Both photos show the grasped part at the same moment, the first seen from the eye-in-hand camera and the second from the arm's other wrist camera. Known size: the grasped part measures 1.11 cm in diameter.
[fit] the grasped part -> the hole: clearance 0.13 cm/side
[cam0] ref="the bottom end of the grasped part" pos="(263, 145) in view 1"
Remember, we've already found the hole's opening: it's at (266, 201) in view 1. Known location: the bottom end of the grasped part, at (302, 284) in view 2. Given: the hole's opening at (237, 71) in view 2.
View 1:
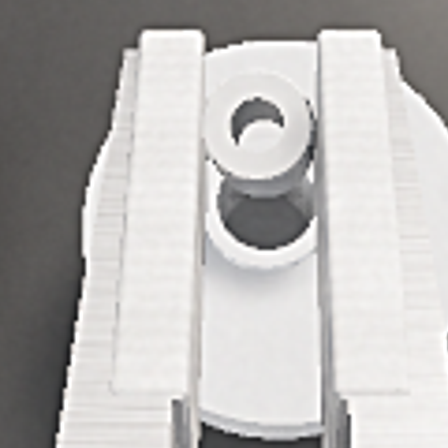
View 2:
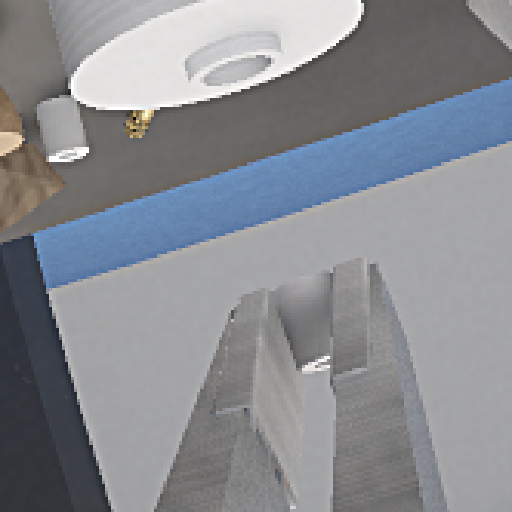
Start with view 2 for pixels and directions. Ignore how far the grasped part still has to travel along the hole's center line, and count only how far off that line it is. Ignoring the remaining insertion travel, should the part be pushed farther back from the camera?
Yes.

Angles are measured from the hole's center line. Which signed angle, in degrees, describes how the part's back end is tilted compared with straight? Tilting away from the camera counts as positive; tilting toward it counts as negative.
-9°

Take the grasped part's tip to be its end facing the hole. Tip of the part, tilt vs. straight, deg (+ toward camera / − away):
-9°
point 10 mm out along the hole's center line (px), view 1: (266, 182)
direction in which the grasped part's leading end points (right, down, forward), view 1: [0.05, 0.14, 0.99]
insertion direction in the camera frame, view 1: [0.00, 0.29, 0.96]
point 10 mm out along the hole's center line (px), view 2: (252, 121)
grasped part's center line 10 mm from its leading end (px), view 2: (321, 338)
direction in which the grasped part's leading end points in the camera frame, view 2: [-0.32, -0.85, 0.41]
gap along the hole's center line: 41 mm
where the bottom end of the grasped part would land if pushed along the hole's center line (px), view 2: (233, 64)
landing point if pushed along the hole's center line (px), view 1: (263, 233)
